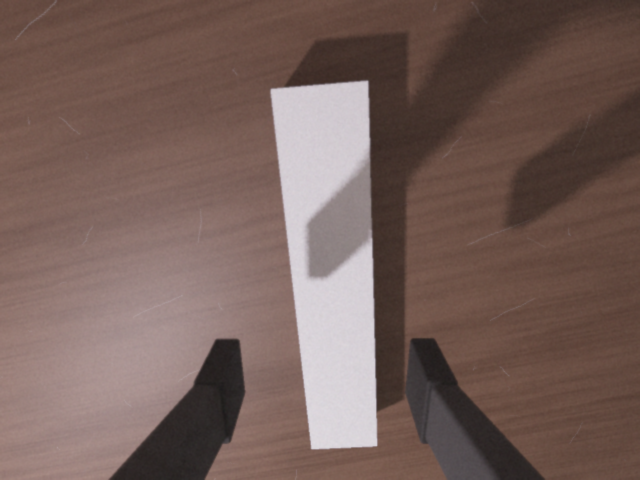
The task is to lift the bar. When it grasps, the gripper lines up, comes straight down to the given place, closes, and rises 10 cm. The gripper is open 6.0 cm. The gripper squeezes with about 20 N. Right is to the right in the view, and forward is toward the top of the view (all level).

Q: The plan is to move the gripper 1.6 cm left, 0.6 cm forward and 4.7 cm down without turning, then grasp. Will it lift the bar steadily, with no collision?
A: No

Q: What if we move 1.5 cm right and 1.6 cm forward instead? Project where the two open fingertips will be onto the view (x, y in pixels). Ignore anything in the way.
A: (283, 331) and (454, 330)

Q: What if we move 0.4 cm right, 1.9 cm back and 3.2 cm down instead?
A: (269, 352) and (394, 352)
